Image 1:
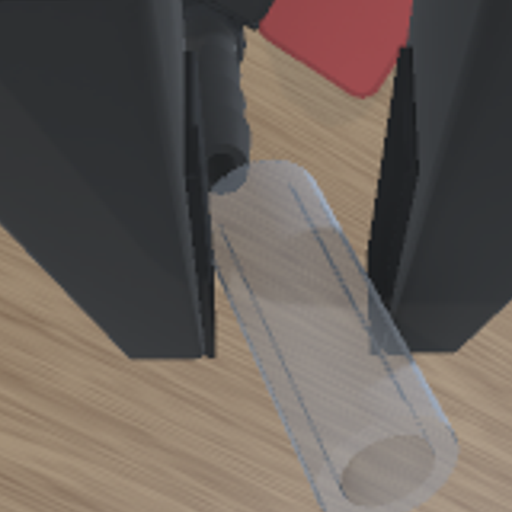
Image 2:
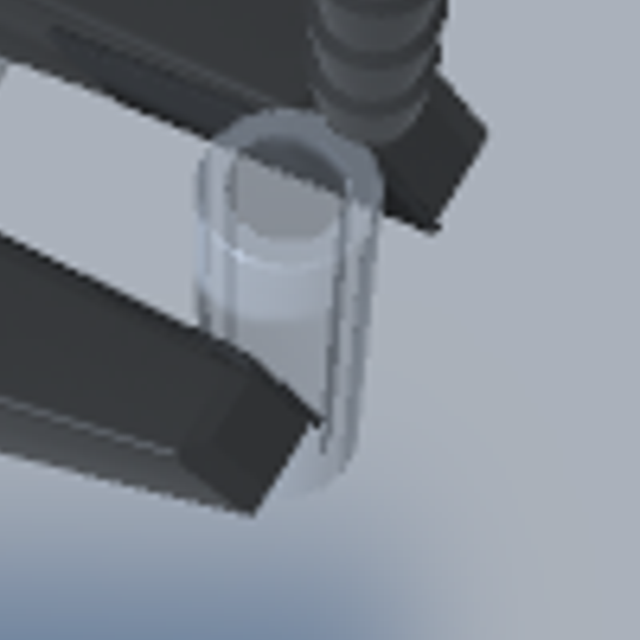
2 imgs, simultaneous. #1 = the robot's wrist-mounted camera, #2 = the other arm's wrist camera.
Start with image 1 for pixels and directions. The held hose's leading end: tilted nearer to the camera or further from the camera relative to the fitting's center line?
Nearer

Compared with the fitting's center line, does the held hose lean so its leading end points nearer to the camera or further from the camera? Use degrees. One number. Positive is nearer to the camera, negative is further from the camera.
+7

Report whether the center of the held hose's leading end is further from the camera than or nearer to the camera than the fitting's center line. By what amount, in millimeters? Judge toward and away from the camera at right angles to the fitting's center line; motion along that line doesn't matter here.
Nearer, 3.1 mm

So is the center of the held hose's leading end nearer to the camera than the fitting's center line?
Yes

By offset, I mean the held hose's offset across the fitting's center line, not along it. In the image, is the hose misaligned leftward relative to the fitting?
No

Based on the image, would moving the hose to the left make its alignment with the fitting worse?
No
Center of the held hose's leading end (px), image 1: [259, 213]
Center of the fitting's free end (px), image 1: [221, 169]
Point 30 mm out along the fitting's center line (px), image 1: [247, 370]
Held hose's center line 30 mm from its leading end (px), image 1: [386, 470]
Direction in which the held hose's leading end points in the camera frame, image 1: [-0.29, -0.75, 0.59]
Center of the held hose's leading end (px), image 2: [288, 186]
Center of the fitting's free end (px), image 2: [369, 96]
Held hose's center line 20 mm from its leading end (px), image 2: [281, 354]
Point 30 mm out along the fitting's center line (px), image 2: [357, 267]
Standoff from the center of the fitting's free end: 13.5 mm
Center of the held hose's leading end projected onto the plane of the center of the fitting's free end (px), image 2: [287, 101]
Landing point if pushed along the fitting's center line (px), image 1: [246, 133]

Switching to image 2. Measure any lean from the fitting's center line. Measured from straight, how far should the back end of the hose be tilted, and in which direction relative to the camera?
13°, away from the camera

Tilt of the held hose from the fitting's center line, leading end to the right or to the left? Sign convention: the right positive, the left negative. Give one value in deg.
+1
